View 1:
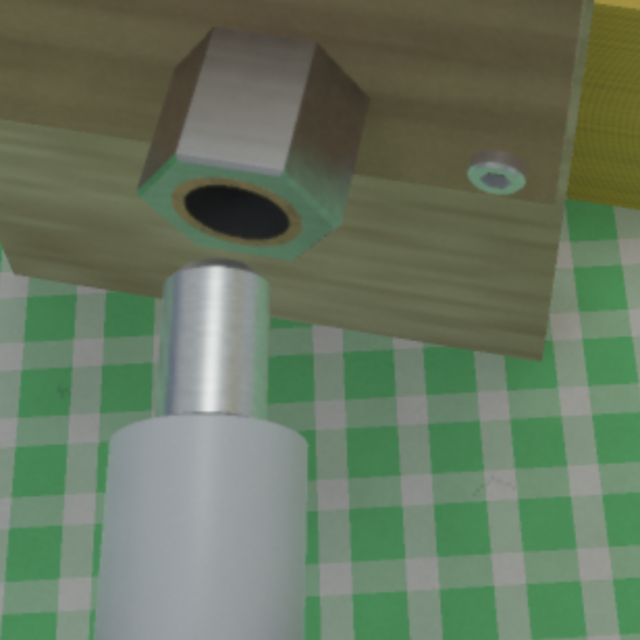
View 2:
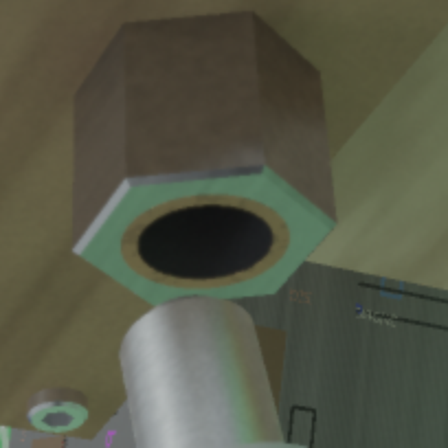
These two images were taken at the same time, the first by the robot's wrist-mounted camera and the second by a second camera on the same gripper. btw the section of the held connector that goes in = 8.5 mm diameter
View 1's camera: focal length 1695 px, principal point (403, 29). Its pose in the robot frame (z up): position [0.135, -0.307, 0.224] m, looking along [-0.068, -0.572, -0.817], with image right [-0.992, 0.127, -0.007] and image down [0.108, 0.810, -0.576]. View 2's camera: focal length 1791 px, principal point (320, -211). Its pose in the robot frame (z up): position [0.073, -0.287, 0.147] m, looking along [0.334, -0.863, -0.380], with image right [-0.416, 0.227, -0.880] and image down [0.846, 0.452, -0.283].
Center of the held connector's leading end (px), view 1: (218, 273)
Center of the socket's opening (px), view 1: (236, 212)
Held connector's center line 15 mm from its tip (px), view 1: (208, 459)
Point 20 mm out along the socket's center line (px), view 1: (174, 440)
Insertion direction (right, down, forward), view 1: [0.18, -0.80, 0.57]
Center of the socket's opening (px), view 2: (205, 242)
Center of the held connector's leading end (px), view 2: (184, 326)
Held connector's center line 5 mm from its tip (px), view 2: (198, 393)
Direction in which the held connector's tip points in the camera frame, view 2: [-0.24, -0.57, 0.79]
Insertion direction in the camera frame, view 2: [-0.09, -0.69, 0.72]
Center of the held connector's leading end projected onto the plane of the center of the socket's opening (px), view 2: (180, 235)
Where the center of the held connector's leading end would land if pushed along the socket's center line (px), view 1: (237, 201)

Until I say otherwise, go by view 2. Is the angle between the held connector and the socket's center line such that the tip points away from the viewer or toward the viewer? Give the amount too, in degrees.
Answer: 8.0° away

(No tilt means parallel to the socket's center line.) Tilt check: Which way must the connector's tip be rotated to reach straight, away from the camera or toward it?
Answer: The tip must be rotated 8.0° toward the camera.

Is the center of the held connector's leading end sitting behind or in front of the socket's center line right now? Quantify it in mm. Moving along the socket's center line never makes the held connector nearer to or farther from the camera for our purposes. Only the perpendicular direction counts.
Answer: 1.1 mm in front

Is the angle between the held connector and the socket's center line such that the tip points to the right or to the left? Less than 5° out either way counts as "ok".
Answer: Left

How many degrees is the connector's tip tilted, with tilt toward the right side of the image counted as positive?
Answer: -8.5°

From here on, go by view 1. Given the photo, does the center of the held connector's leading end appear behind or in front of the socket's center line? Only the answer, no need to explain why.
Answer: In front
